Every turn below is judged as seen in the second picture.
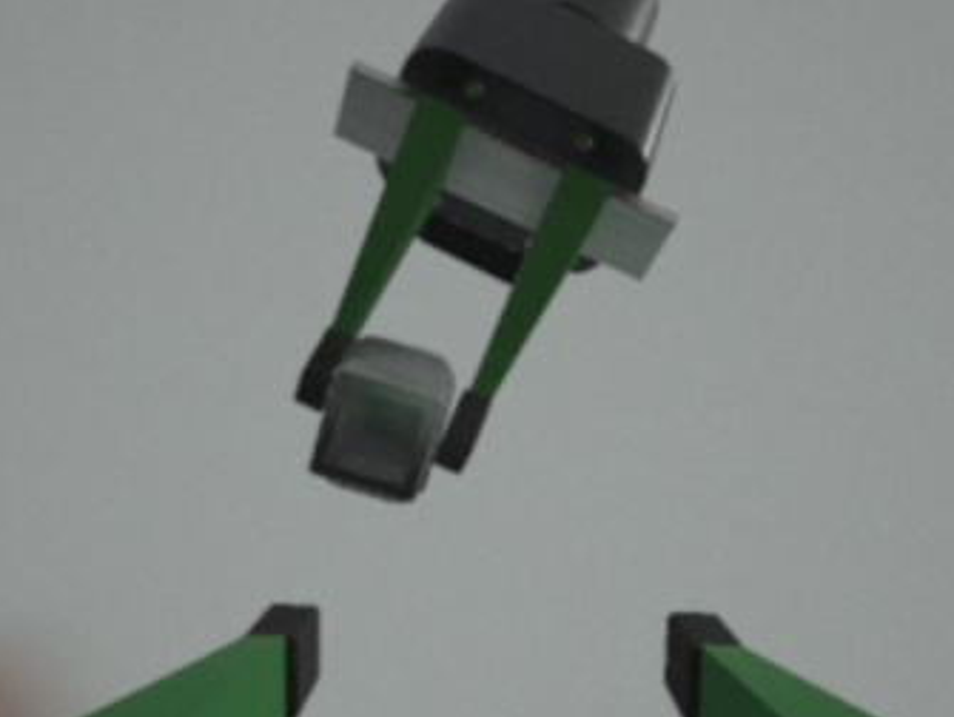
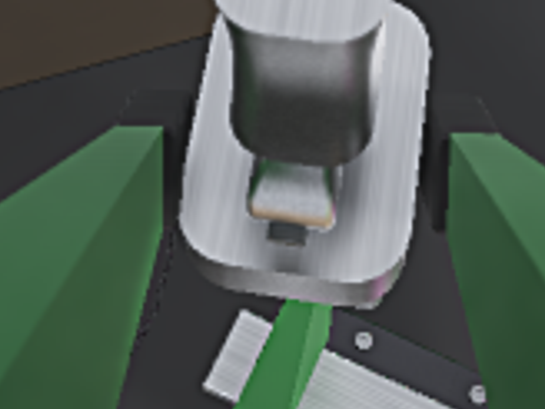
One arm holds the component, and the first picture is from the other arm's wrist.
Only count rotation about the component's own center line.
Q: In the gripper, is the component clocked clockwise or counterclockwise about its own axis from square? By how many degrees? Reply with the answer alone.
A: 8° clockwise
